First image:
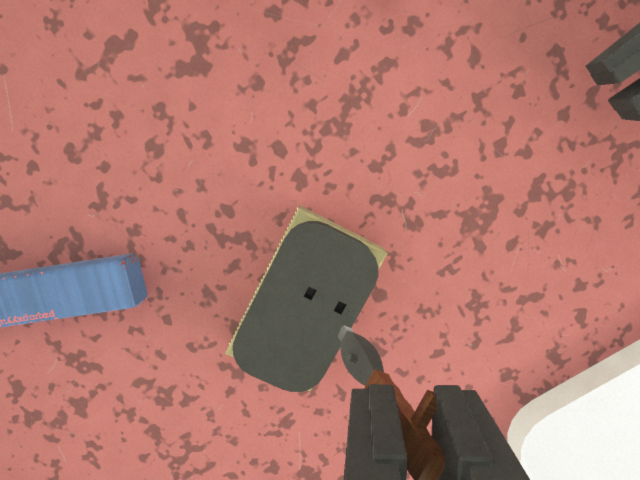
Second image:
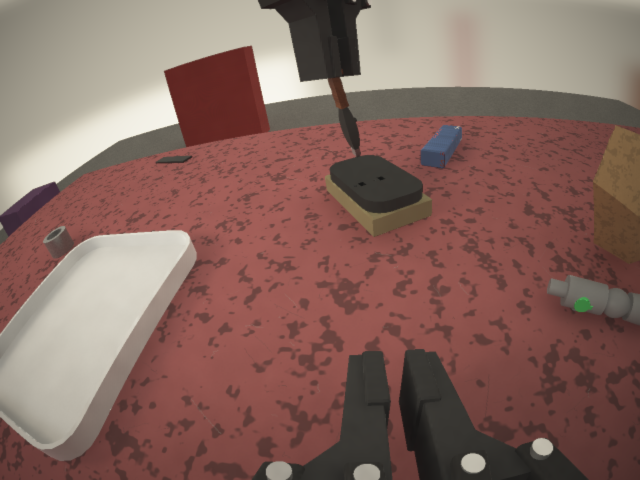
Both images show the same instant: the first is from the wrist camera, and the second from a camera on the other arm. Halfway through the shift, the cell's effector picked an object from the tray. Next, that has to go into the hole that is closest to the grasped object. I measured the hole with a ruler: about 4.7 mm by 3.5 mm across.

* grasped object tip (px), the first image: [343, 329]
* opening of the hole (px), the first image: [340, 307]
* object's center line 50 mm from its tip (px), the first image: [406, 430]
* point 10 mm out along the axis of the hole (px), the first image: [342, 317]
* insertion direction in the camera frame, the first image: [-0.03, -0.21, 0.98]
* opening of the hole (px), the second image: [362, 184]
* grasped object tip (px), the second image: [357, 156]
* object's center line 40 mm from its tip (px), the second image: [338, 91]
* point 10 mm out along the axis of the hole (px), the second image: [360, 168]
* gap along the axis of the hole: 18 mm
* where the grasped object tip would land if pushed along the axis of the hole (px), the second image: [360, 183]
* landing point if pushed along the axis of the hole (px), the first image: [339, 310]
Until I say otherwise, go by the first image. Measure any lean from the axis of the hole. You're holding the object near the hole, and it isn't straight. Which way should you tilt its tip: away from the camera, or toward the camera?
away
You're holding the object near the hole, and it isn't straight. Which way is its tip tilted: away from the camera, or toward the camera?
toward
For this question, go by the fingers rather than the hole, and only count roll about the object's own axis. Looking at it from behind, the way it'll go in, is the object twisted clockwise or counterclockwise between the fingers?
clockwise
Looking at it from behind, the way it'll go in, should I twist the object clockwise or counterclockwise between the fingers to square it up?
counterclockwise
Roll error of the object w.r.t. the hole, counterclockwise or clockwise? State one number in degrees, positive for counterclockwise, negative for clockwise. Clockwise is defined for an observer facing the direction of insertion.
+1
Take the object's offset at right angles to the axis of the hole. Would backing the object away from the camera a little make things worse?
Yes
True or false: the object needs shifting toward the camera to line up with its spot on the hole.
True
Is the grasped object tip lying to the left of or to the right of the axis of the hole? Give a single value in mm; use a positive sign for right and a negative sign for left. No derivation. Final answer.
-1
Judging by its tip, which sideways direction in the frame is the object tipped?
Left
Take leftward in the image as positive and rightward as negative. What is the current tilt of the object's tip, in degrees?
11°
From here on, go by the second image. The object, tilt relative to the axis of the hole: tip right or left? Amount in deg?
right, 9°
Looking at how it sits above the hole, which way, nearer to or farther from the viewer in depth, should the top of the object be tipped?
Away from the viewer
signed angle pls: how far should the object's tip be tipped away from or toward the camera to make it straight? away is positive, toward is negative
-8°
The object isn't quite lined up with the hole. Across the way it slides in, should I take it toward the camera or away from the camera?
toward
